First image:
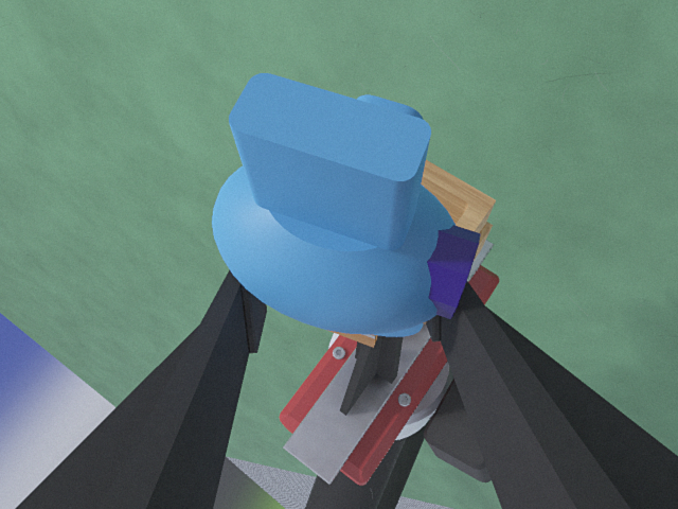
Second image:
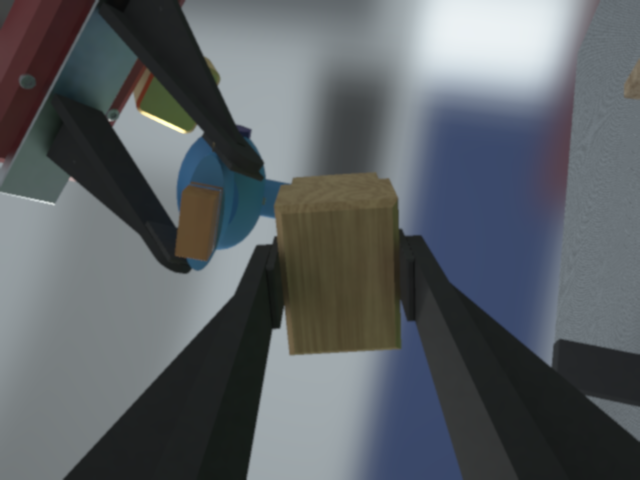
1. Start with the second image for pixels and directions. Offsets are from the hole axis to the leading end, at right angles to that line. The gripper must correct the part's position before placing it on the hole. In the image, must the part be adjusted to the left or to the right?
To the right

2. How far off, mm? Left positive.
31 mm

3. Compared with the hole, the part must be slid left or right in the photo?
Right

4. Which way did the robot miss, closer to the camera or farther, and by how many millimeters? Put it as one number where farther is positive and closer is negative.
+11 mm

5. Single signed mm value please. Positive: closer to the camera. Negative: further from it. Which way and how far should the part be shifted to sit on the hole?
11

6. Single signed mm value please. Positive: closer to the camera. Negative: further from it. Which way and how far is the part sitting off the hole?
-11
